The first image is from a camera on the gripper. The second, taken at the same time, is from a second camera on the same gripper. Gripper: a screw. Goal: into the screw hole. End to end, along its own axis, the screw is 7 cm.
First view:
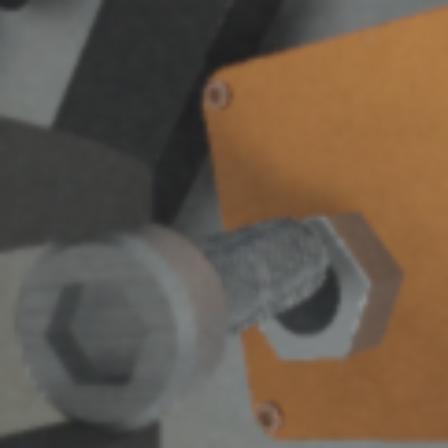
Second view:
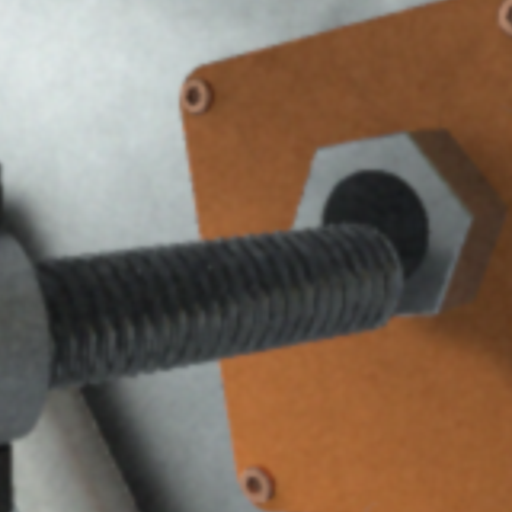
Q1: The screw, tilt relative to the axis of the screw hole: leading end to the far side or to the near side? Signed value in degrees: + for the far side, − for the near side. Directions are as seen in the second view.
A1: -16
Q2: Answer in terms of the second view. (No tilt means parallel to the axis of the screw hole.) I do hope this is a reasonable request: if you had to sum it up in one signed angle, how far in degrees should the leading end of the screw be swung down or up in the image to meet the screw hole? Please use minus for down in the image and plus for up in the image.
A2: +4°
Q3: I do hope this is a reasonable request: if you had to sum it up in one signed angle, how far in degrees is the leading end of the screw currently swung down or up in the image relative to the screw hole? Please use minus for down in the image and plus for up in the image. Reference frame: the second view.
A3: -4°
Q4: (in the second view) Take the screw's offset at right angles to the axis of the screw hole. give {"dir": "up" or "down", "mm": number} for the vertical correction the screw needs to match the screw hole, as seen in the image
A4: {"dir": "up", "mm": 6}
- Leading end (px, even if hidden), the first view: (288, 258)
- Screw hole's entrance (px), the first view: (300, 290)
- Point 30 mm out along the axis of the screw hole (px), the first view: (196, 317)
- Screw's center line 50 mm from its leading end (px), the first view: (169, 305)
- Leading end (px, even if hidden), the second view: (364, 275)
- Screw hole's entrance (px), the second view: (373, 228)
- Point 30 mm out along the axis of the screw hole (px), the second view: (257, 252)
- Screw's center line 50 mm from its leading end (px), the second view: (62, 322)
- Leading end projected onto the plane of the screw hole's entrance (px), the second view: (375, 272)
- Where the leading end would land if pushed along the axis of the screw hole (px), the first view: (298, 256)
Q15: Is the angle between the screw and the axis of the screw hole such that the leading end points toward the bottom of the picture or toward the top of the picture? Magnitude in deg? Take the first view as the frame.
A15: Up, 4°
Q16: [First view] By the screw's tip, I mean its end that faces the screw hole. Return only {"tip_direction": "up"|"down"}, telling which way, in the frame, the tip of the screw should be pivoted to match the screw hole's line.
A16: {"tip_direction": "down"}
